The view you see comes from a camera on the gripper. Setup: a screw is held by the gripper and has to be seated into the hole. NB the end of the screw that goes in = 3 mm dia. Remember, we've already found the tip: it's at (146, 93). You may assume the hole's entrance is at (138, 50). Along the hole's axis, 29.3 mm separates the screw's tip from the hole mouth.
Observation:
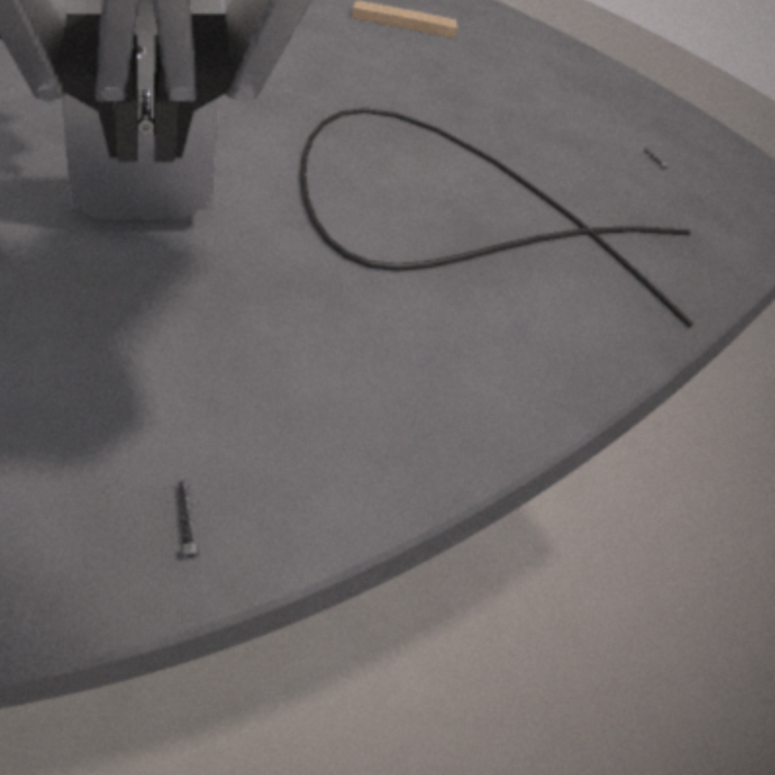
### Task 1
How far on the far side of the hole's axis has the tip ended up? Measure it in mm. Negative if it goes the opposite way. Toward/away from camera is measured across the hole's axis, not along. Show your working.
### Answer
Tip at (146, 93), hole at (138, 50)
Gap along the axis ≈ 29.3 mm
Pushed straight in, it lands at (146, 58)
Its miss has a component of 7.4 px farther from the camera
Scale that way ≈ 2.68 px/mm
Offset = 7.4 / 2.68 = 2.8 mm
Final answer: +2.8
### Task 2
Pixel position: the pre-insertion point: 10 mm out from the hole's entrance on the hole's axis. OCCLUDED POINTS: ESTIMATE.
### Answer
(137, 61)
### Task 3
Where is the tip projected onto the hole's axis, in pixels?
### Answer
(137, 84)
